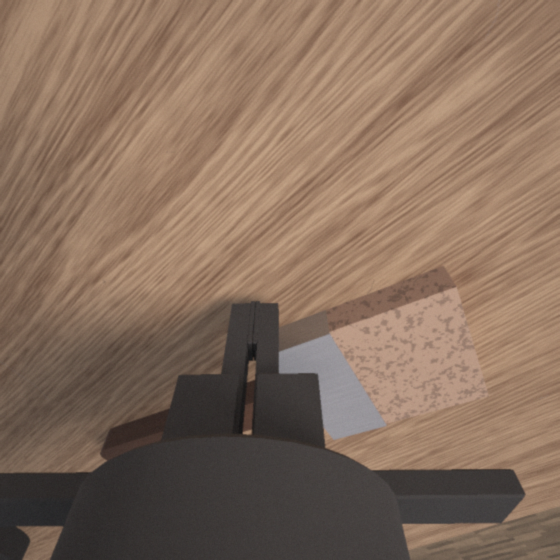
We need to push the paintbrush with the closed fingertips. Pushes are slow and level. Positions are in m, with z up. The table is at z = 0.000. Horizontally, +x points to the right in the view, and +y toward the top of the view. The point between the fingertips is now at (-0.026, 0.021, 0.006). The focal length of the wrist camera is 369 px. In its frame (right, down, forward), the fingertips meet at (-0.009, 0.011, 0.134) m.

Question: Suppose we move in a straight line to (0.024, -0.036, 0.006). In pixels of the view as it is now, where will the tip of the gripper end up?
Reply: (370, 402)

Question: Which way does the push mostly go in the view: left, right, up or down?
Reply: right

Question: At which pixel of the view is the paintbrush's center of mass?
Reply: (312, 386)

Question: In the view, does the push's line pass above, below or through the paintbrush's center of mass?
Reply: Above it

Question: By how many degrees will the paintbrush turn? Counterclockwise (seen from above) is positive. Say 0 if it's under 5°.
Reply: -31
